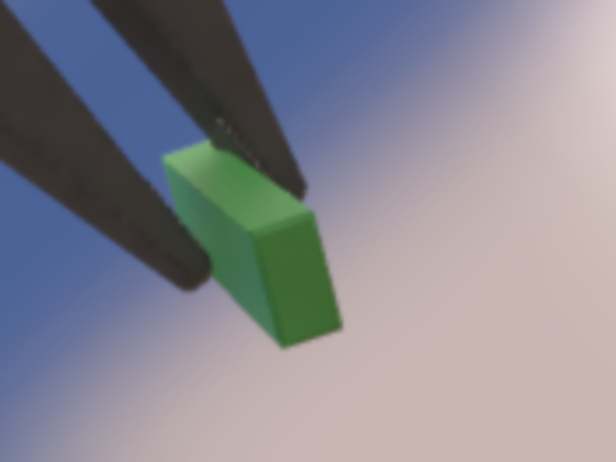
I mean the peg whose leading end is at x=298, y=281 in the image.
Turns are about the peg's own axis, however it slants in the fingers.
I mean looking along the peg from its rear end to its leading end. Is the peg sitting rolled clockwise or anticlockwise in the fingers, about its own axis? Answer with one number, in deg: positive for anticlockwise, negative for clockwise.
18

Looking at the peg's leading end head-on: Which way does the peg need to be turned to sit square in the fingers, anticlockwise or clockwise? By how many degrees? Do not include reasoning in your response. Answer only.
Anticlockwise, 18 degrees

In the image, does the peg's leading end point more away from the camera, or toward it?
Toward
